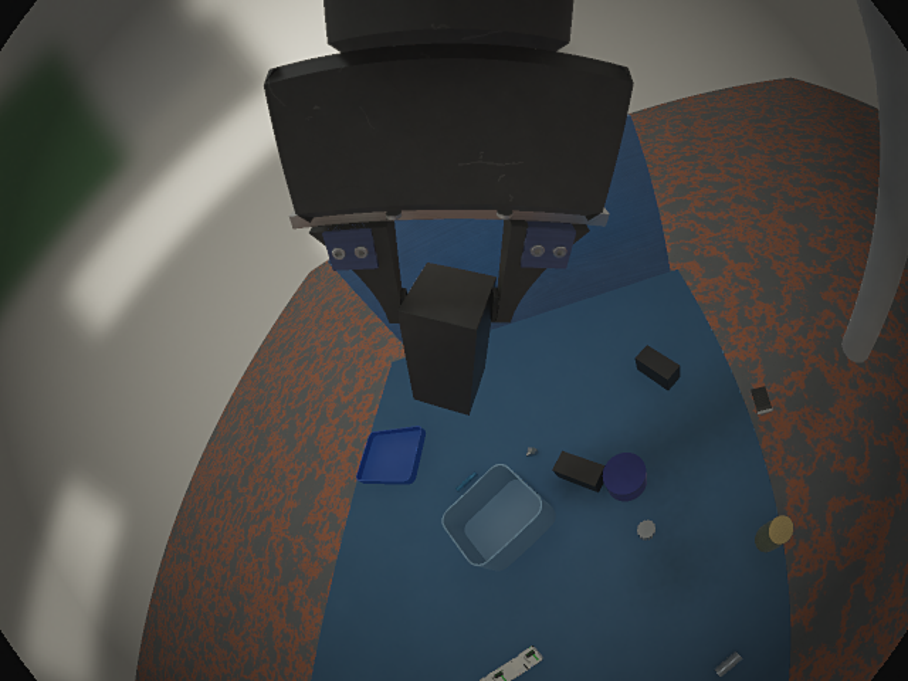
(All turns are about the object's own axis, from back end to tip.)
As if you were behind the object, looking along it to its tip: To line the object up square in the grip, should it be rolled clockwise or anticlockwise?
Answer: anticlockwise
